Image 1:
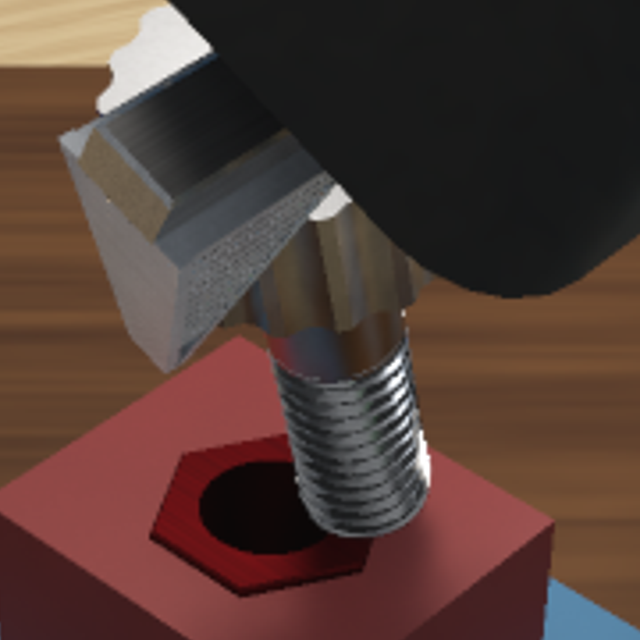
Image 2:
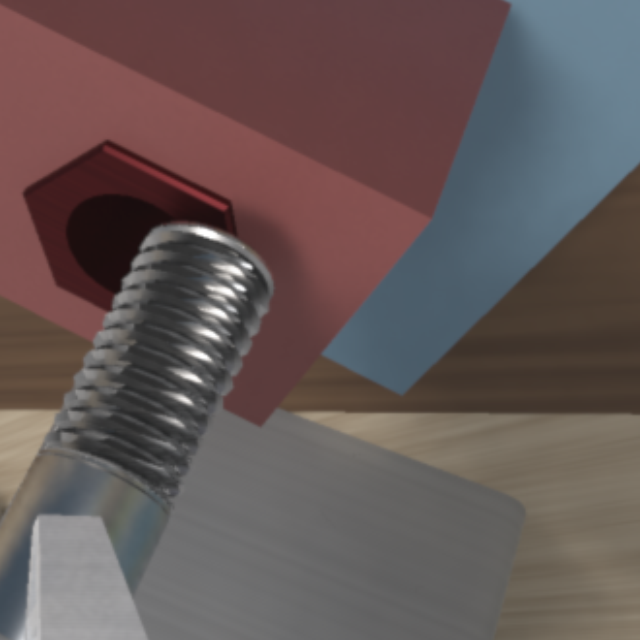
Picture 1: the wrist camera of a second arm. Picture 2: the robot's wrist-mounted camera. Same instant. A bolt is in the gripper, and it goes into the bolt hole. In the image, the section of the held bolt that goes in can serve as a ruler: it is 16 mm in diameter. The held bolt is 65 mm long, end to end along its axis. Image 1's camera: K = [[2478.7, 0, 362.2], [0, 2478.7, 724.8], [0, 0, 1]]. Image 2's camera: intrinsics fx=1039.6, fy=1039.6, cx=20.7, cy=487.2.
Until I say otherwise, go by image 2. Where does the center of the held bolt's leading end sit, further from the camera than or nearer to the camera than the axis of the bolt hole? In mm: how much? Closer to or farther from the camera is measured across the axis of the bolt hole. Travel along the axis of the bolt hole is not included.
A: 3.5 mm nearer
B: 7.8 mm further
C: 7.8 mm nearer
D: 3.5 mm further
C
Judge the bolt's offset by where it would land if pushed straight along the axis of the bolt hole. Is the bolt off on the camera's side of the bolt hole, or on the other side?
the camera's side
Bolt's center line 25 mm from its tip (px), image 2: (118,455)
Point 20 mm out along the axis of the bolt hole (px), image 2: (64,375)
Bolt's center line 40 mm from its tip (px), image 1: (322,259)
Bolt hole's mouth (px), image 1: (270,506)
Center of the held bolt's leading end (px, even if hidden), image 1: (366,491)
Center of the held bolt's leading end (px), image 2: (211,262)
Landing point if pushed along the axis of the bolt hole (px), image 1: (366,508)
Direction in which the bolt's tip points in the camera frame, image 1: [0.12, 0.54, 0.83]
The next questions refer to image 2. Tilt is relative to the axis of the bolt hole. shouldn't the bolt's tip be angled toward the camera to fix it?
no
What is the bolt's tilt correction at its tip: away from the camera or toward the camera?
The tip needs 13° away from the camera.
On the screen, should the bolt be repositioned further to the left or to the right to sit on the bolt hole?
It should be repositioned further to the left.
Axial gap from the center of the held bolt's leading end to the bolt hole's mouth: 2.9 mm
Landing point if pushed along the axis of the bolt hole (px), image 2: (220,245)
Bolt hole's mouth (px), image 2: (132,251)
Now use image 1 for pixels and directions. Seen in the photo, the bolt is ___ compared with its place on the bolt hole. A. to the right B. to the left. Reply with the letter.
A
